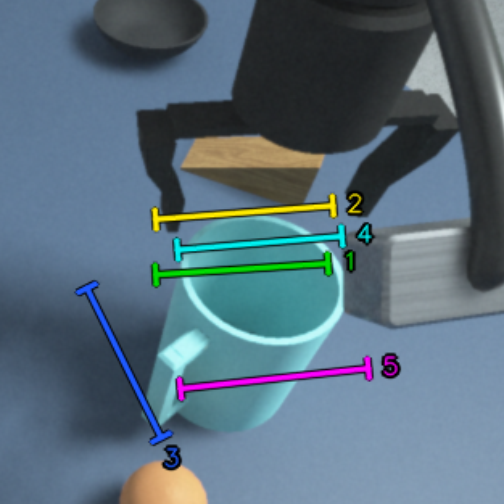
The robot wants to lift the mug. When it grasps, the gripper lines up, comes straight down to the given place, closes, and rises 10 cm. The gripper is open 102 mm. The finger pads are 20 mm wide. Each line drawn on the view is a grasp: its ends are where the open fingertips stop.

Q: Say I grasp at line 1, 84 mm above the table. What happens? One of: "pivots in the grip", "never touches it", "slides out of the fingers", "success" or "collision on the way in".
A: success
